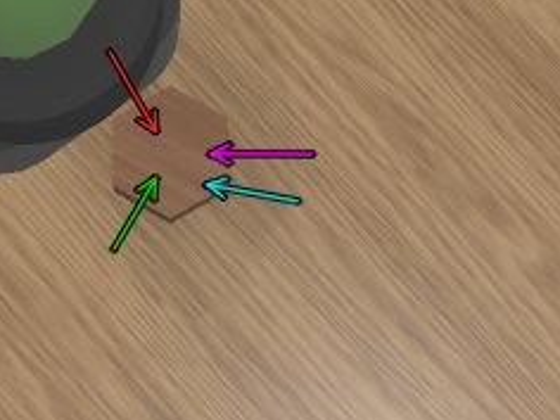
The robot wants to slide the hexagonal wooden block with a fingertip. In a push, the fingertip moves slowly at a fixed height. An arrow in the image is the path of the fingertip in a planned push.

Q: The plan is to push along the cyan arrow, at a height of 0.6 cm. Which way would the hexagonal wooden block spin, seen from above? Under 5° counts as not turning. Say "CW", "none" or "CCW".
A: CW
